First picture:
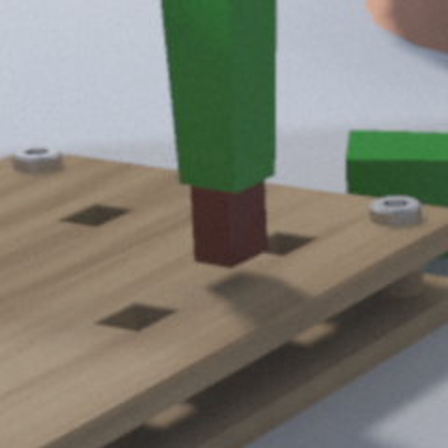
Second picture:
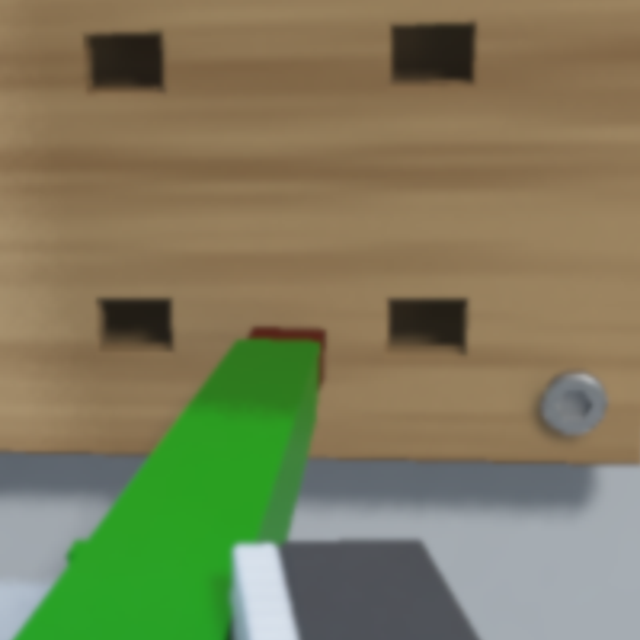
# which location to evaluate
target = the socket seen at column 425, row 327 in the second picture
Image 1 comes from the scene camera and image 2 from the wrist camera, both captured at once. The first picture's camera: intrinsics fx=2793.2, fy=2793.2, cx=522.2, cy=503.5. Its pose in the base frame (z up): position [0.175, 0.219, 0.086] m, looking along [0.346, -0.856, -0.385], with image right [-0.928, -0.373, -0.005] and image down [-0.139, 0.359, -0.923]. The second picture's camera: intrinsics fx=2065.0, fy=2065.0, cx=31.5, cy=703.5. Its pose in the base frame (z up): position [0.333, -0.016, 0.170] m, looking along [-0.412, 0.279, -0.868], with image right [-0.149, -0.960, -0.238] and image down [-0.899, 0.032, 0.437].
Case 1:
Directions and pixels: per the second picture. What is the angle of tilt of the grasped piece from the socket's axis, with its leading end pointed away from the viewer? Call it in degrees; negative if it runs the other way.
0

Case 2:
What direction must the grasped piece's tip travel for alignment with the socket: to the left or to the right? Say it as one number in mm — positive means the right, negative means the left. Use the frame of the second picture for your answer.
+9.4

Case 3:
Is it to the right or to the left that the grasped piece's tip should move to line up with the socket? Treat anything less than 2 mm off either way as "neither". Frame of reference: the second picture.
Right

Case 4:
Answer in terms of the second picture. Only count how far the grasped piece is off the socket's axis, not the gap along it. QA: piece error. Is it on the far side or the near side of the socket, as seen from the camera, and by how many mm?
Far side, 4.7 mm

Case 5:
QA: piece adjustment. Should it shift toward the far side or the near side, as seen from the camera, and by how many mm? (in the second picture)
Near side, 4.7 mm
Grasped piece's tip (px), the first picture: [231, 257]
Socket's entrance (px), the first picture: [280, 243]
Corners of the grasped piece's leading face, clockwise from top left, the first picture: [194, 262], [231, 245], [268, 251], [231, 269]
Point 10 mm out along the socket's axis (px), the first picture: [276, 137]
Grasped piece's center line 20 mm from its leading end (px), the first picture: [220, 34]
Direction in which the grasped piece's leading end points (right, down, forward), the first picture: [0.01, 0.92, 0.38]
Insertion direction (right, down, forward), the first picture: [0.01, 0.92, 0.38]
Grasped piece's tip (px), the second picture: [289, 351]
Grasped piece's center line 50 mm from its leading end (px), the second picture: [177, 599]
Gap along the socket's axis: 1.8 mm
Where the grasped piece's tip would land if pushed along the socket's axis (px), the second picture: [292, 344]
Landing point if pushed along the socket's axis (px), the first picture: [232, 277]

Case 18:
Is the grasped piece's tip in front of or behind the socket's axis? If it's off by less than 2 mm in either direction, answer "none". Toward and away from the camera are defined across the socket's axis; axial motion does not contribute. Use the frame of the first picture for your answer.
In front
